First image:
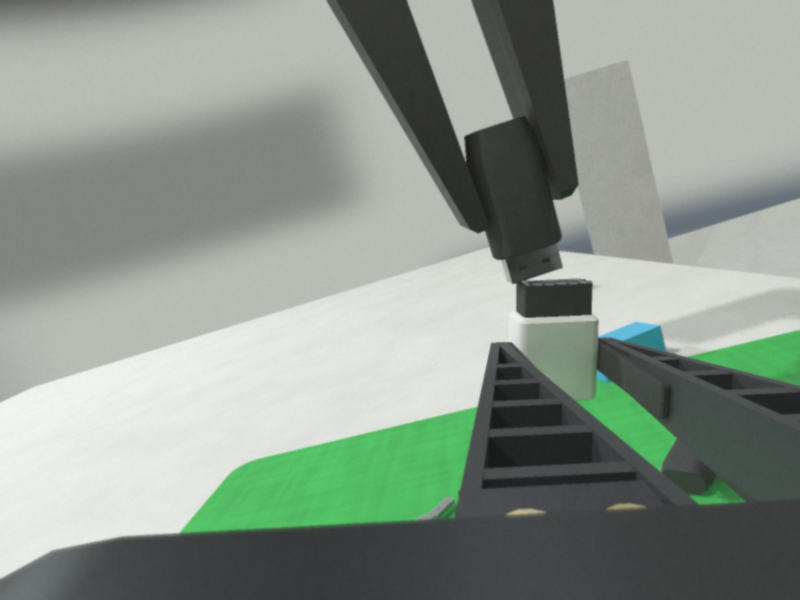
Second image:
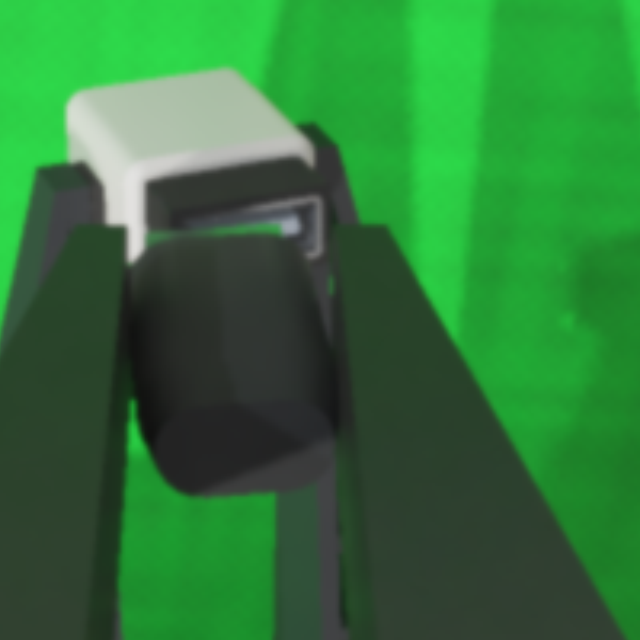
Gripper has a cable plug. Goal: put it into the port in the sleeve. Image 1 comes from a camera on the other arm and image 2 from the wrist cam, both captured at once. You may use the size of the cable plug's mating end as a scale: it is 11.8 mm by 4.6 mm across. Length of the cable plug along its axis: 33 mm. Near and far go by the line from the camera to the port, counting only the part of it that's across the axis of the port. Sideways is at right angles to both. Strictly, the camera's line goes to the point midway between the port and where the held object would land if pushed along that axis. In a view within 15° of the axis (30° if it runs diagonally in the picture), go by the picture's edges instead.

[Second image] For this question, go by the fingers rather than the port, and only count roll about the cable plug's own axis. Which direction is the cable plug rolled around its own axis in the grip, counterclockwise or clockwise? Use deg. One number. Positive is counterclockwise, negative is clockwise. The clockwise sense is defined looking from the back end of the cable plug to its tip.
3

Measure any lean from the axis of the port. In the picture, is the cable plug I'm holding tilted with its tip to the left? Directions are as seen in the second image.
No

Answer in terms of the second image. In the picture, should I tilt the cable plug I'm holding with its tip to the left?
Yes

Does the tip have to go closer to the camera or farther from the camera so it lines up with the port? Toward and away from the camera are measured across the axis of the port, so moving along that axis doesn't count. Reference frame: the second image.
farther

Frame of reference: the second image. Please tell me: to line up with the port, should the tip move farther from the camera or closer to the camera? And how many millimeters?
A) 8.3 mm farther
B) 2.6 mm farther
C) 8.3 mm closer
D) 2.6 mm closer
B

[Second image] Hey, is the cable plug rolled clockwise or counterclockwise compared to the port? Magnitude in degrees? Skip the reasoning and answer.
counterclockwise, 1°
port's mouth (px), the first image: (553, 282)
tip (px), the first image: (534, 275)
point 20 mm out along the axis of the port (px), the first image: (555, 191)
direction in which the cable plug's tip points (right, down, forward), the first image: [0.31, 0.93, 0.19]
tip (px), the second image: (213, 250)
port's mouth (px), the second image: (251, 237)
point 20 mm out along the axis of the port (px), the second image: (339, 337)
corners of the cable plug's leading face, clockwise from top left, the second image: (143, 231), (280, 221), (282, 269), (146, 279)
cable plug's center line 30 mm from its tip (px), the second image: (241, 426)
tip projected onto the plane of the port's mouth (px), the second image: (206, 242)
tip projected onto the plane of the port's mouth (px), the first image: (534, 282)
